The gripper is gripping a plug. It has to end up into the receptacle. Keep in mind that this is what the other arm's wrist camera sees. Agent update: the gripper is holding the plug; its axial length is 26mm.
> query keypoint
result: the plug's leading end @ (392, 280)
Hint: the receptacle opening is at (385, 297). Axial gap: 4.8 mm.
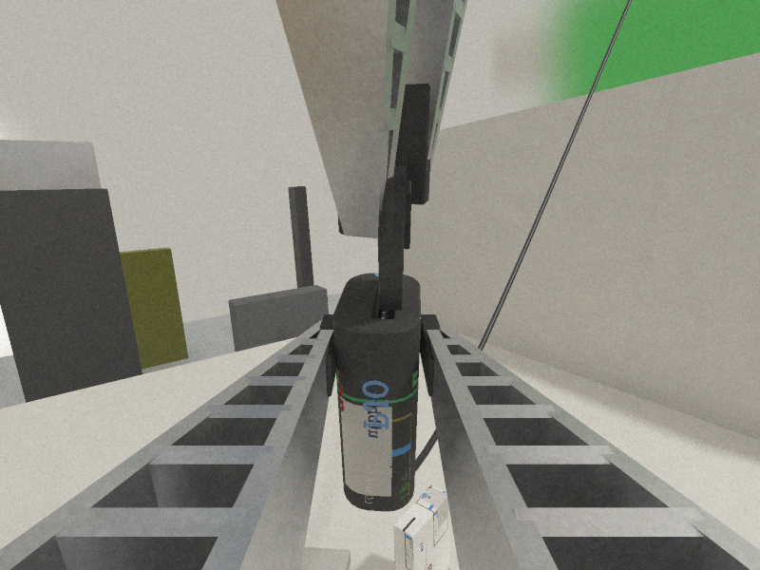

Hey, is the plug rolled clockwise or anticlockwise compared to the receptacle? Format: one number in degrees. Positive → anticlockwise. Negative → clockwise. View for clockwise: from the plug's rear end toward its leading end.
1

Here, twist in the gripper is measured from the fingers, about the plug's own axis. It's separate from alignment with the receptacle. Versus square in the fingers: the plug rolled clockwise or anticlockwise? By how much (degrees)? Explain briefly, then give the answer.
Across its leading end, its midline runs from (382, 280) to (403, 280)
Square in the fingers, that would run from (382, 278) to (402, 282)
So it's rolled about 17° anticlockwise
=> 17° anticlockwise

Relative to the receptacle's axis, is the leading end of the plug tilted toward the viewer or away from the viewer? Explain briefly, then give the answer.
If it were straight, the plug would be seen about 67° from end-on
It's seen about 53° from end-on
Its rear end leans 67 - 53 = 14° toward the viewer, so its leading end points away from the viewer
=> away

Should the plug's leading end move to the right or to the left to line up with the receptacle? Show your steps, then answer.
Leading end at (392, 280), receptacle at (385, 297)
Gap along the axis ≈ 4.8 mm
Pushed straight in, it lands at (392, 297)
Its miss has a component of 7.2 px to the right
Scale that way ≈ 3.74 px/mm
Offset = 7.2 / 3.74 = 1.9 mm
=> left

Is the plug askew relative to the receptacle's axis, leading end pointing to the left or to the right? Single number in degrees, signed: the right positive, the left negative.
1

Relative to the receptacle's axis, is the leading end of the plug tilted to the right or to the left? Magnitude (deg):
1° right
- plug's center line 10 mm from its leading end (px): (392, 248)
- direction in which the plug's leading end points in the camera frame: [0.02, 0.79, 0.61]
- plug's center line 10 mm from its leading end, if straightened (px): (393, 243)
